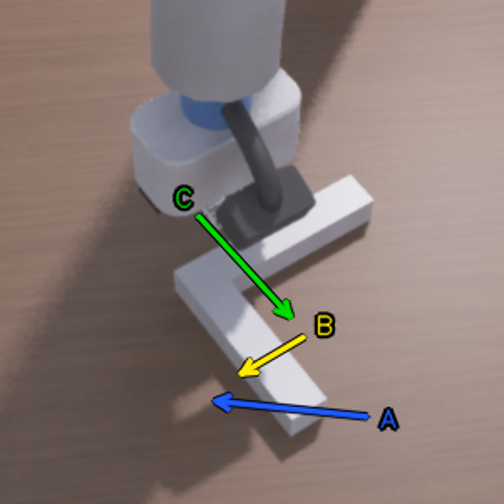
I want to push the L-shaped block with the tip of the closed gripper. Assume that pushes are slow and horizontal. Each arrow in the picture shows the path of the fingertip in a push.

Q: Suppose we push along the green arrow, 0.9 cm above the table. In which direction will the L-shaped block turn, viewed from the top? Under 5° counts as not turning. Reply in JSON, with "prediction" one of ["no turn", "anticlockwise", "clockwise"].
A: {"prediction": "no turn"}
